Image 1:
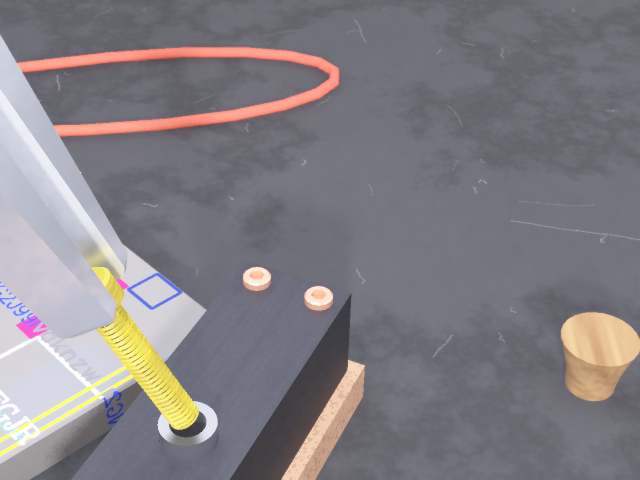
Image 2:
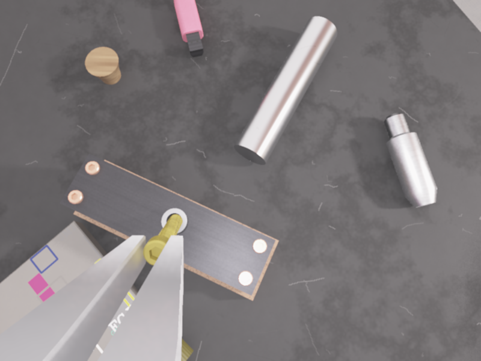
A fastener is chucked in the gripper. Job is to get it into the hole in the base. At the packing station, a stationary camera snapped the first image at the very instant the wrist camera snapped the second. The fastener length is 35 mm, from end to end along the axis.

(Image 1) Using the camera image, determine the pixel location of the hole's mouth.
[187, 422]
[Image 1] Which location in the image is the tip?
[185, 417]
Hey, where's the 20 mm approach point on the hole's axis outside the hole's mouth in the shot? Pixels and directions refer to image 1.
[181, 345]
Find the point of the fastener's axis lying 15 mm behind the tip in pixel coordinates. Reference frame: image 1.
[144, 364]
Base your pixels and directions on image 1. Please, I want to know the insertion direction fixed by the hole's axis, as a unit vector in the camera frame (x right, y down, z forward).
[-0.02, 0.79, 0.62]
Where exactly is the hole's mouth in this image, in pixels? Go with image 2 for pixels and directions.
[174, 220]
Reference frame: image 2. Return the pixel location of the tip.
[176, 220]
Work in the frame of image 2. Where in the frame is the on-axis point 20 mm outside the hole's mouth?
[165, 214]
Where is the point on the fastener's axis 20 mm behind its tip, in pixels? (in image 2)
[166, 237]
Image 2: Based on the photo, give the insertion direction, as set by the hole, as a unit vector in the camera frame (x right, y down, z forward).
[-0.01, 0.23, 0.97]
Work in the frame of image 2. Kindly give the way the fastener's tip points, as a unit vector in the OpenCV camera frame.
[0.01, -0.21, 0.98]
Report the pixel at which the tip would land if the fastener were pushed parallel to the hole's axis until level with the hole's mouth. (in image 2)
[177, 221]
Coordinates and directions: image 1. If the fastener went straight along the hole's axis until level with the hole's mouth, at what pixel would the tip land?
[186, 428]
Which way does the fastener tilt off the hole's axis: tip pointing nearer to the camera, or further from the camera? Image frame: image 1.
Nearer
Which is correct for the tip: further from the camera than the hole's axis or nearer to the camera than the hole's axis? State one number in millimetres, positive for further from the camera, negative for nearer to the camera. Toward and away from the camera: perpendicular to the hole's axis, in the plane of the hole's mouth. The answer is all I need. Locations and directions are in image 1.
-1.2
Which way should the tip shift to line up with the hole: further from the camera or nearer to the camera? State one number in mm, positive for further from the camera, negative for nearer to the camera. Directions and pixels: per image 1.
1.2
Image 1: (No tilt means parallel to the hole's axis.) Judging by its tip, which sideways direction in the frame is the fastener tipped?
Right
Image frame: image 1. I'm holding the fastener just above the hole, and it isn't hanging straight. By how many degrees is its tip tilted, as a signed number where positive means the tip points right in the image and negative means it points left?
25°
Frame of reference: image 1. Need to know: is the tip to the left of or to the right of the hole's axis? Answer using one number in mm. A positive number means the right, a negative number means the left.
-0.3
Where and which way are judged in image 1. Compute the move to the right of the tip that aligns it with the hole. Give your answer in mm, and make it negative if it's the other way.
0.3
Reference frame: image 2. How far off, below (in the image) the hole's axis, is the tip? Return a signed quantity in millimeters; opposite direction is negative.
0.1
